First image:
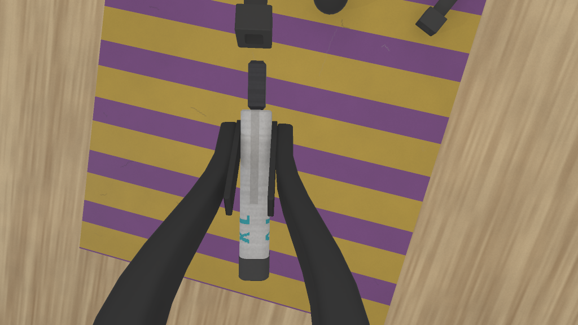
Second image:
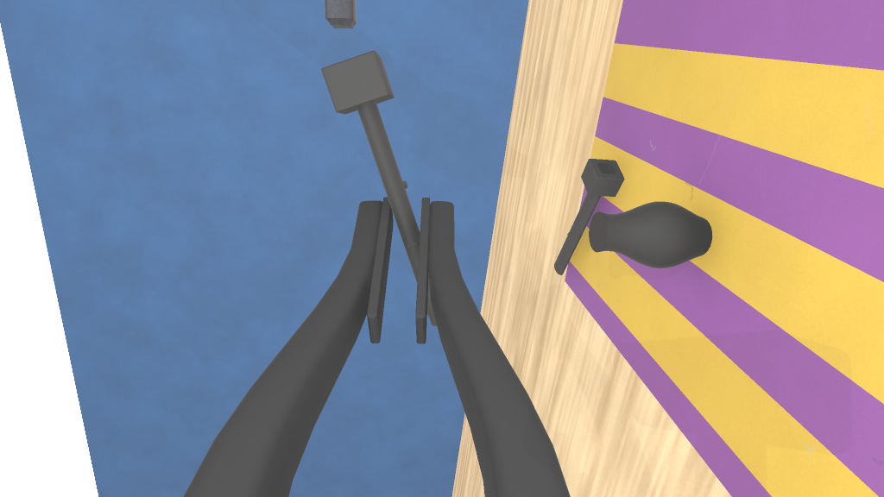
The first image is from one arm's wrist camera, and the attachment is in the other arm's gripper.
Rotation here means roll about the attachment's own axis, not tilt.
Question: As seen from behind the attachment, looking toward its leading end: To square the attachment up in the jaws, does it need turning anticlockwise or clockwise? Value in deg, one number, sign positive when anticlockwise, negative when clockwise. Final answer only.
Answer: 0
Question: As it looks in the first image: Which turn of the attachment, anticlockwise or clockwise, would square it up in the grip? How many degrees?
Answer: 0°
